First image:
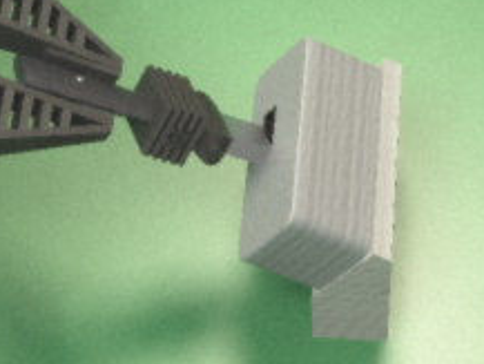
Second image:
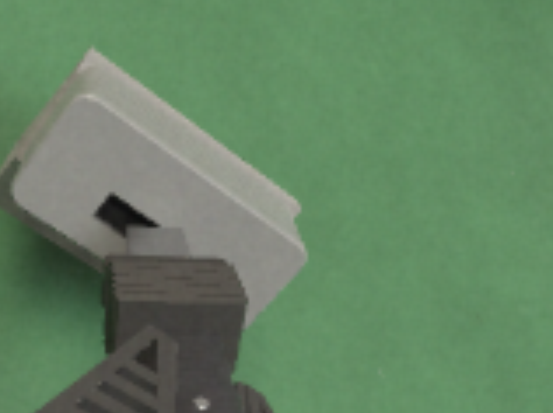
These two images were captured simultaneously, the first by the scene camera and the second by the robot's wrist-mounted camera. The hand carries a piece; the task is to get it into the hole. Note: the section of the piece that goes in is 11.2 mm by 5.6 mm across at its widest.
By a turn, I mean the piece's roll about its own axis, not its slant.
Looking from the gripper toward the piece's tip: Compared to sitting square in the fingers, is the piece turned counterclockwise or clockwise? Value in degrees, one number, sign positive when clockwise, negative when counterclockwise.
-31.0

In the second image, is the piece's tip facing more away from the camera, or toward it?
away

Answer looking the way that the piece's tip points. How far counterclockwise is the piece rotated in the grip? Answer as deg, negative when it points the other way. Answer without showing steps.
31.0

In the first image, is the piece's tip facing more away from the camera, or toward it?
away

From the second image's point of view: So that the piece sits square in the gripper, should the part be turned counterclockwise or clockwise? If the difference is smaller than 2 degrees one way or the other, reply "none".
clockwise
